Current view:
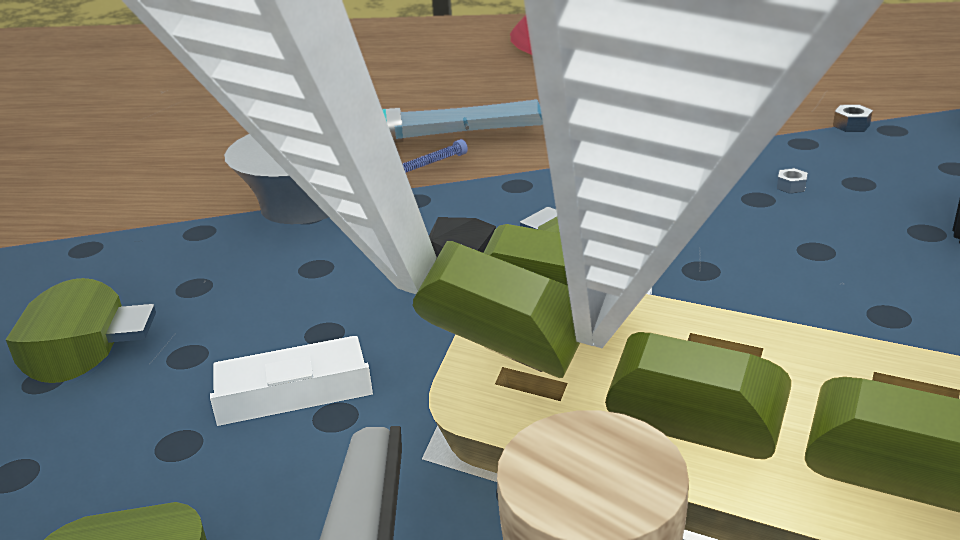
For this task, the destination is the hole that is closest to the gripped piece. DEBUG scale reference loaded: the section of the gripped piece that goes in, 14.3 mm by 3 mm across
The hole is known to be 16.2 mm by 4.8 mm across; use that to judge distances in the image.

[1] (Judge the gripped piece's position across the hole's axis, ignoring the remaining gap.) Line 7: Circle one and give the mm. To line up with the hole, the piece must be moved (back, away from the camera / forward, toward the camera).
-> Forward, toward the camera, 2.7 mm
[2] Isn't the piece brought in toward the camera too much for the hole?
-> No
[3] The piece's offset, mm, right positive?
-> -0.8 mm
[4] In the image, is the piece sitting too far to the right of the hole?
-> No
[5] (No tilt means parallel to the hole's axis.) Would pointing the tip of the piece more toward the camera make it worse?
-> No
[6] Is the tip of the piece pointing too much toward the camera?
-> No
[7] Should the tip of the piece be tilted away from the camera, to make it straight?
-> No
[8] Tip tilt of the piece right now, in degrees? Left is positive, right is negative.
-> +2°
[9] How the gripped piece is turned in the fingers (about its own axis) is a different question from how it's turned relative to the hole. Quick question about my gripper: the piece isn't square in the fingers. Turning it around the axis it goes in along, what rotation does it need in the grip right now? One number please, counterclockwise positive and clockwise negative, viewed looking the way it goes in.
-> 6°
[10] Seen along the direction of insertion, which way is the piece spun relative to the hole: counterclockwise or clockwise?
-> It's spun clockwise.
